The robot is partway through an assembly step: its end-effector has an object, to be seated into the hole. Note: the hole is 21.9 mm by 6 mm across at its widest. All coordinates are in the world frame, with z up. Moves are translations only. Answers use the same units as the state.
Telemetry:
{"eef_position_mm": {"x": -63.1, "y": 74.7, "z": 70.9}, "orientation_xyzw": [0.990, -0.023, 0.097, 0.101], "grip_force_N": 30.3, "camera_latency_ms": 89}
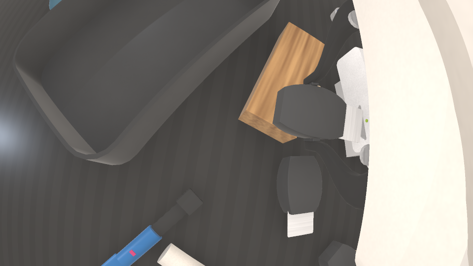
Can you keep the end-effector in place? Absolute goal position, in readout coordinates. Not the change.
{"x": -63.1, "y": 74.7, "z": 70.9}
